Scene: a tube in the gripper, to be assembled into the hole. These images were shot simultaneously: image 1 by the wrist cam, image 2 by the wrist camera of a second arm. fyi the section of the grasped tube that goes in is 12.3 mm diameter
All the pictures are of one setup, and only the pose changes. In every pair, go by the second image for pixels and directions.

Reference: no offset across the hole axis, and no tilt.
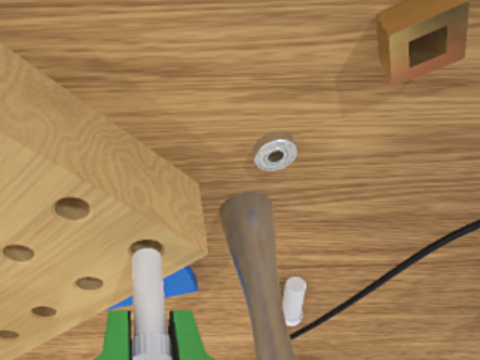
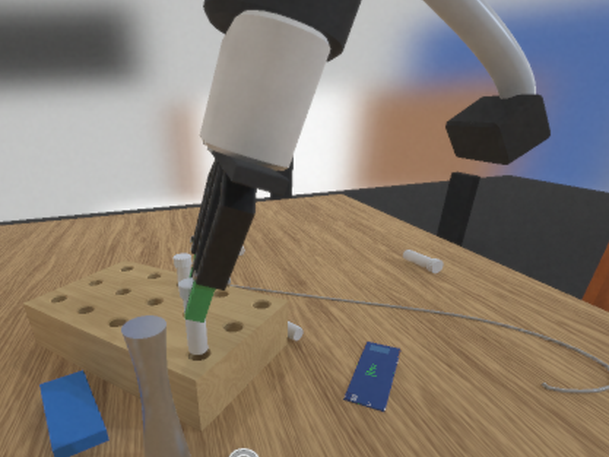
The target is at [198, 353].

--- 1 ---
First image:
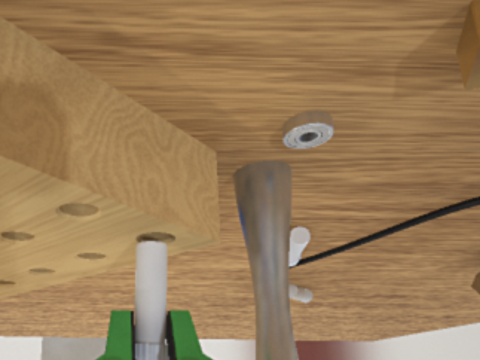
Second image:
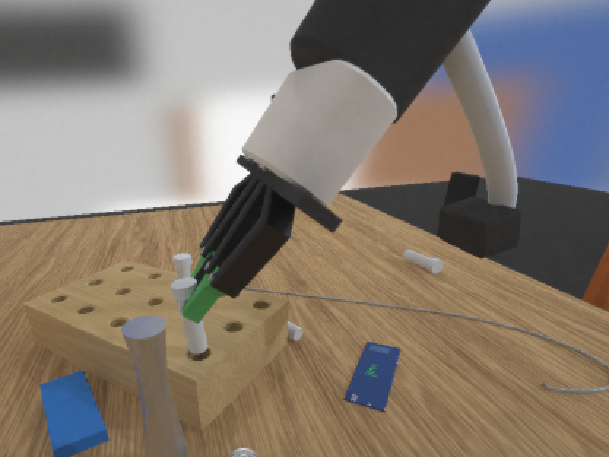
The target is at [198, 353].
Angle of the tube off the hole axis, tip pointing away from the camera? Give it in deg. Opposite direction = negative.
-1
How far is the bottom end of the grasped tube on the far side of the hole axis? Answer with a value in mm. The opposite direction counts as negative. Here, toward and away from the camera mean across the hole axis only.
1.6

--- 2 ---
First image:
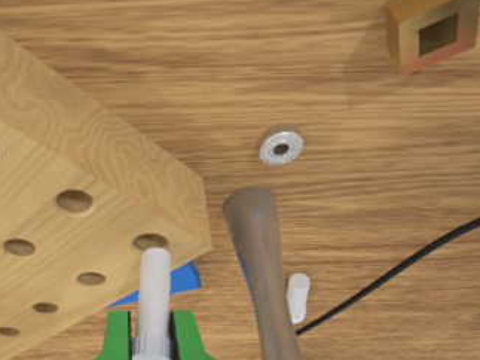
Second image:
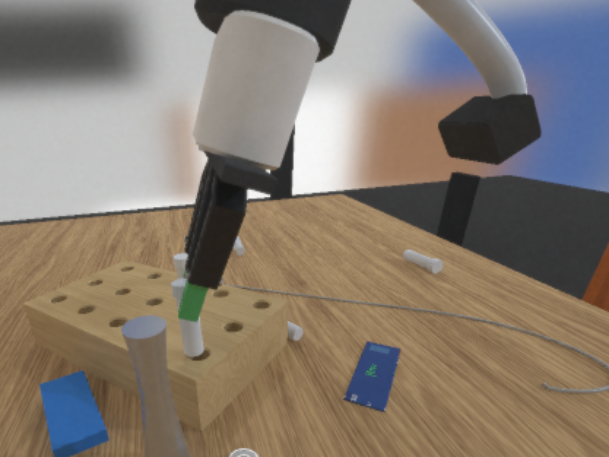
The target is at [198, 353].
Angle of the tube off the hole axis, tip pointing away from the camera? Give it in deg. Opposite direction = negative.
-5
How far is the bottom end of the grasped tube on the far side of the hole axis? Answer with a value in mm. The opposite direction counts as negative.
-2.8

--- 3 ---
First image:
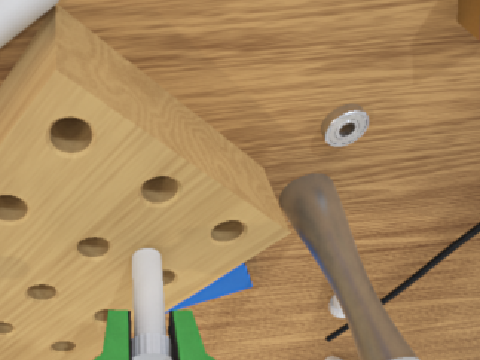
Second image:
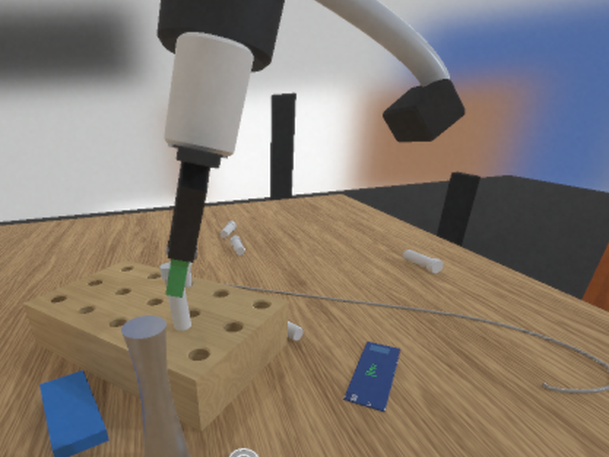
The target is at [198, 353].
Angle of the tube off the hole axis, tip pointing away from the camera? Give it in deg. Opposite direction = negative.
-5
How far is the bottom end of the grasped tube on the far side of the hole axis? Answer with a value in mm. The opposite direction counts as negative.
33.5

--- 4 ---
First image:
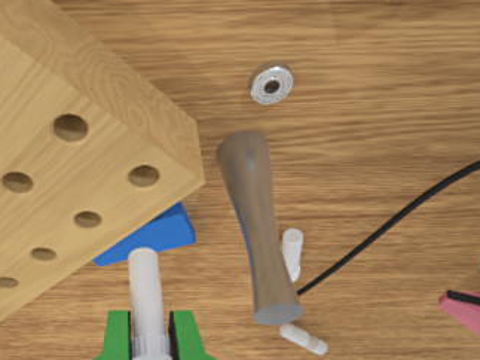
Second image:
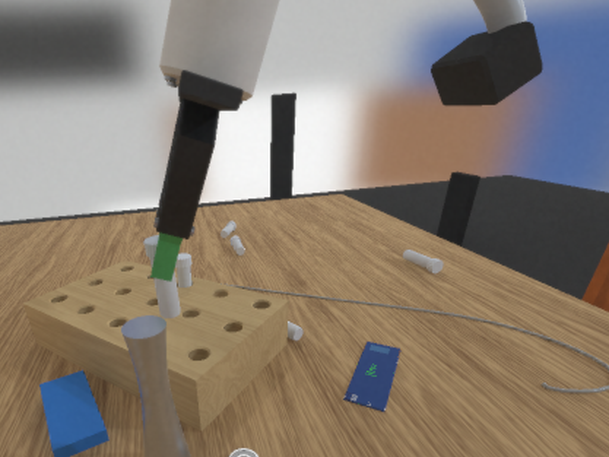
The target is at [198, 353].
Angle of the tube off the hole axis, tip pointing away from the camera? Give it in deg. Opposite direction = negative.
2

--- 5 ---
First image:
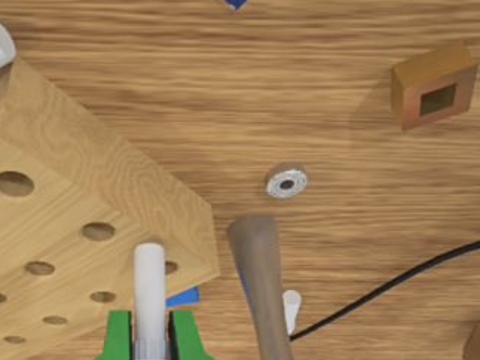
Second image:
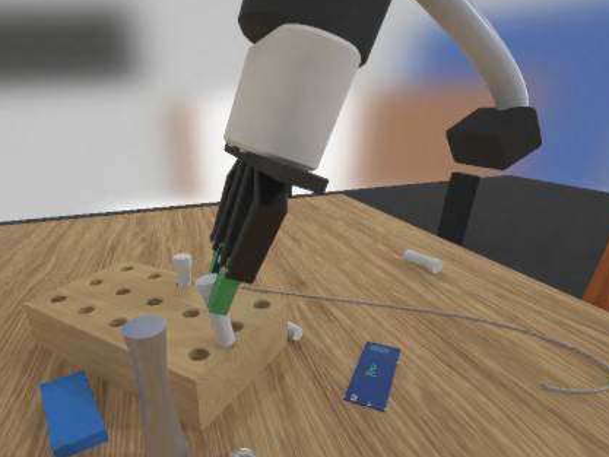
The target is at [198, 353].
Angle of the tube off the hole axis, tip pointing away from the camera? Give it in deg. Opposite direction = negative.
0
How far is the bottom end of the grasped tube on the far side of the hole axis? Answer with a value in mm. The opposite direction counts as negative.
9.2
